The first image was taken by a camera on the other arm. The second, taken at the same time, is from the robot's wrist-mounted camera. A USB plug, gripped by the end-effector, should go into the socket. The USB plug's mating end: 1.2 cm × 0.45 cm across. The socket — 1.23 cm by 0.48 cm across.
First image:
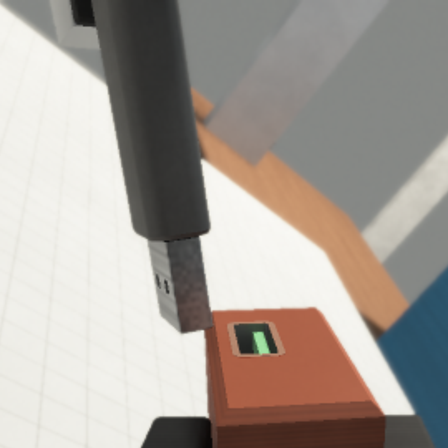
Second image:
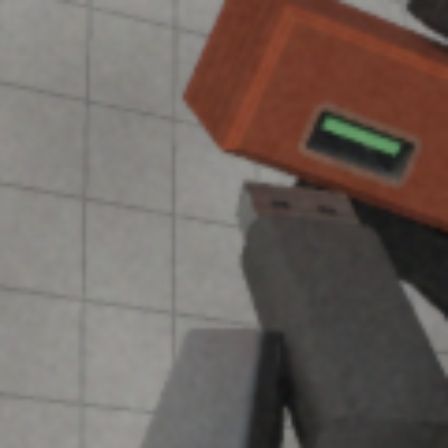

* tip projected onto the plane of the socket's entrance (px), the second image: (288, 201)
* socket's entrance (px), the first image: (254, 338)
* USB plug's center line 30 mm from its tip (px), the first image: (146, 82)
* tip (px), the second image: (290, 204)
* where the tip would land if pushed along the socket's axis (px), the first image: (186, 328)
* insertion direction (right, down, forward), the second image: [-0.31, -0.37, 0.87]
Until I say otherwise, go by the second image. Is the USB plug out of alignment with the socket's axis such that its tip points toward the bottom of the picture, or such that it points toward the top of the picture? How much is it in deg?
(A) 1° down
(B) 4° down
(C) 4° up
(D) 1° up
C
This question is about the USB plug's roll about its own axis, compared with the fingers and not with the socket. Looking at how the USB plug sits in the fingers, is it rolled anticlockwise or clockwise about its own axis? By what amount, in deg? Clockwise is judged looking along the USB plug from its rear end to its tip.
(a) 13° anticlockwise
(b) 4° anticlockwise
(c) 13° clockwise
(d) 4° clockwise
c
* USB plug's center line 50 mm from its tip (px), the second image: (386, 440)
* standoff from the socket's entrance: 0.8 mm
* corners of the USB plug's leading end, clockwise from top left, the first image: (159, 316), (190, 311), (214, 328), (180, 335)
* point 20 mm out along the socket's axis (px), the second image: (420, 207)
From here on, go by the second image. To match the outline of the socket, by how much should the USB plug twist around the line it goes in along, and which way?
Clockwise, 14°.
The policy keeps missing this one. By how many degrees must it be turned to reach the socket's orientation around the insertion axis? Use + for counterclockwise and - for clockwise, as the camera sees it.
-14°
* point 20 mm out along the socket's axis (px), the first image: (252, 181)
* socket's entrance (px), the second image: (361, 145)
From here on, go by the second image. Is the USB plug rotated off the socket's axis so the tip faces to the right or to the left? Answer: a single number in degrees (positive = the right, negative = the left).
6
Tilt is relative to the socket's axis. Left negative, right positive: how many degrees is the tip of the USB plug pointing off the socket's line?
6°
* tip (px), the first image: (185, 322)
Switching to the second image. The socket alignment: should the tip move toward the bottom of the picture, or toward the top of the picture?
up
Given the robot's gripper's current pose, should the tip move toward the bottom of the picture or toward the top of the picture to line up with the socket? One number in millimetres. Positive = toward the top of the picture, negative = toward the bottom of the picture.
5.7
